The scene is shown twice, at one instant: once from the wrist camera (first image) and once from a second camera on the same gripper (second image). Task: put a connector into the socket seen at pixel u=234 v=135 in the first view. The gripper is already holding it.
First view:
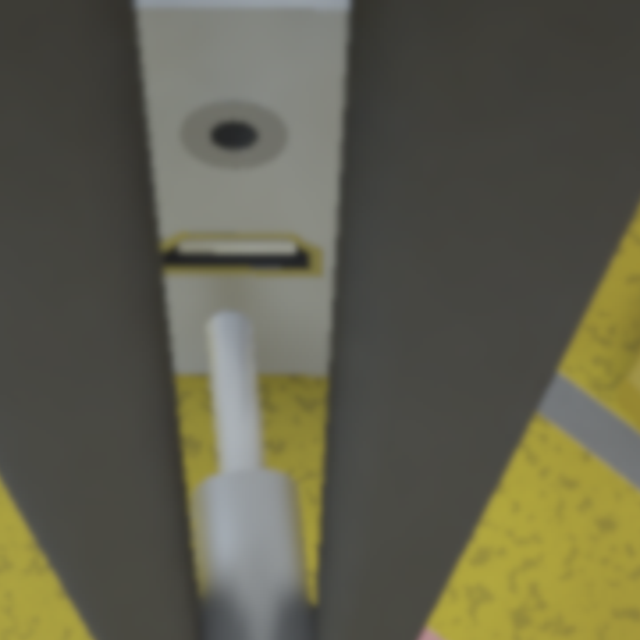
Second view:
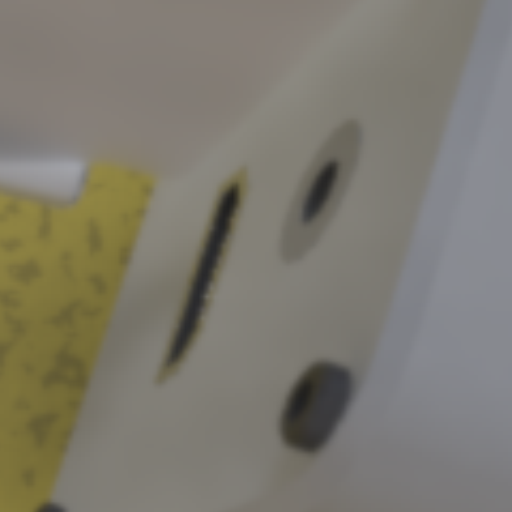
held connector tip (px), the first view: [228, 319]
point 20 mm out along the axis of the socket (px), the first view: [226, 322]
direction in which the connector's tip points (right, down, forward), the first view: [-0.09, -0.91, 0.40]
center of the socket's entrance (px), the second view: [320, 192]
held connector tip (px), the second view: [80, 183]
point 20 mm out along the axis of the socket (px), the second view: [19, 86]
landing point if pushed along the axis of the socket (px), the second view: [244, 241]
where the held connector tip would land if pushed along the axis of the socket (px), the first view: [232, 214]

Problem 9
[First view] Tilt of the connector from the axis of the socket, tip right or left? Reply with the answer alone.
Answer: left

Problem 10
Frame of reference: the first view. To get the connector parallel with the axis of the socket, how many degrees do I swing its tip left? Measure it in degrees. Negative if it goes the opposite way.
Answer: -6

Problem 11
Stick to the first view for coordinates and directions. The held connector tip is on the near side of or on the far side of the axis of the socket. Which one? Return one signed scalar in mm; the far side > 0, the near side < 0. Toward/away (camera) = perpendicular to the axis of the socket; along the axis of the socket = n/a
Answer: +11.6

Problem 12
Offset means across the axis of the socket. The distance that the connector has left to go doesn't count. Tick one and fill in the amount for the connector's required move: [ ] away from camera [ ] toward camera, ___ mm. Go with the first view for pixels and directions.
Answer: Toward camera, 11.6 mm

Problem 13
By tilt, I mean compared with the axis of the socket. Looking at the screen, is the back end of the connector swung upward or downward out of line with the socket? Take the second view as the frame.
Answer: downward

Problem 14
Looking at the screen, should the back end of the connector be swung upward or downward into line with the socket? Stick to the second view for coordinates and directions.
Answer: upward

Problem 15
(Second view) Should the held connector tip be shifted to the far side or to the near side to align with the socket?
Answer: near side

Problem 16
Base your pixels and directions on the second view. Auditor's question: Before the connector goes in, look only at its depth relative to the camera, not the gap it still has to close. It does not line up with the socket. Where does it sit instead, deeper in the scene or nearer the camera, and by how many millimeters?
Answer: Deeper in the scene, 10.6 mm
